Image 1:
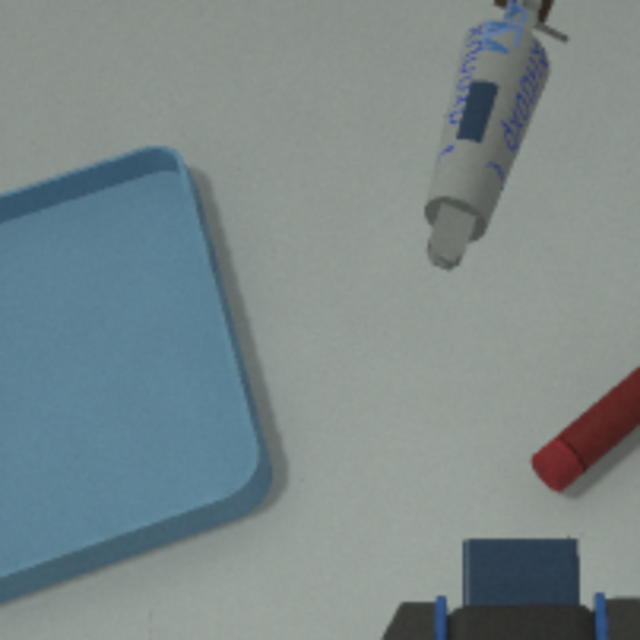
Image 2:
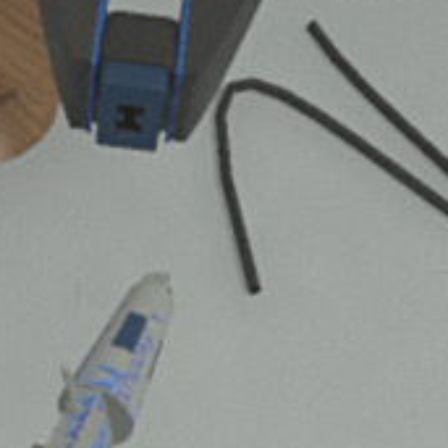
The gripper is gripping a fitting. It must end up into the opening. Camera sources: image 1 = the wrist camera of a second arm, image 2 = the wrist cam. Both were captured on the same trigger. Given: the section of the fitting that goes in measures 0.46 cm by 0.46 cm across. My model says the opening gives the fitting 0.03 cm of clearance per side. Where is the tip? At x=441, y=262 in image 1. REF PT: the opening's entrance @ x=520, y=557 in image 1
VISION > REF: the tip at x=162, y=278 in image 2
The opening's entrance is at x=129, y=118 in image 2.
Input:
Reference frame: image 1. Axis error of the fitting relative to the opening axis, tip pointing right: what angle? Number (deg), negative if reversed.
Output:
-15
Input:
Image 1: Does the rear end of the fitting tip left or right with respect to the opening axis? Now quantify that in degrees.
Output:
Right, 15°
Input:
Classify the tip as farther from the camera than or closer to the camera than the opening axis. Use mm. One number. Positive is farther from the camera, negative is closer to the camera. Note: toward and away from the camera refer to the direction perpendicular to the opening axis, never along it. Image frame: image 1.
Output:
3
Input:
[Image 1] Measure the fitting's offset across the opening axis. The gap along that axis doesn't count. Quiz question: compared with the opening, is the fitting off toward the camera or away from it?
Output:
Away from it
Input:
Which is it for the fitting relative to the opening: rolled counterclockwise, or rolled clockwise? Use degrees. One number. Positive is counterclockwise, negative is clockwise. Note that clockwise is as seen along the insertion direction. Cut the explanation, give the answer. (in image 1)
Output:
17
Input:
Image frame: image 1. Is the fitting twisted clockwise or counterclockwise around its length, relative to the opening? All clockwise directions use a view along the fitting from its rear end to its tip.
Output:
Counterclockwise
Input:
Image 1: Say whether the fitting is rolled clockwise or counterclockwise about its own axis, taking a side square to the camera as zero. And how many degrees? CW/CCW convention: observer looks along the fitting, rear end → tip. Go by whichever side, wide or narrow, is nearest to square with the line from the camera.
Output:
Can't tell exactly from this view: somewhere between 21° clockwise and 19° counterclockwise. I'd look again from closer, or from another side.
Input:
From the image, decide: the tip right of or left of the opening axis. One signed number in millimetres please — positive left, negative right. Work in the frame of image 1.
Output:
9
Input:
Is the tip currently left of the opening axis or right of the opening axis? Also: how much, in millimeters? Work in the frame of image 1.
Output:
Left, 9 mm
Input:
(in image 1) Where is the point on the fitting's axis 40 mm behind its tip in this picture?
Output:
x=518, y=20
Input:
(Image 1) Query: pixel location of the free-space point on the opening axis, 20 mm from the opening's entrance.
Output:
x=518, y=397
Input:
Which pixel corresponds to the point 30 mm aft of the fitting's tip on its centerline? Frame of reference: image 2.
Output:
x=102, y=402
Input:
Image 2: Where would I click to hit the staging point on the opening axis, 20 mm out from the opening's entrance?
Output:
x=120, y=184
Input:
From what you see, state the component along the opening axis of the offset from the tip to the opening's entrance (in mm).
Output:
40 mm
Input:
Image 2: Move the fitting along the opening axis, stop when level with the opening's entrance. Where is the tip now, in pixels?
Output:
x=175, y=137
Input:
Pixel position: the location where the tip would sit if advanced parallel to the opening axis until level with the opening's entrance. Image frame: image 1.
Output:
x=438, y=565
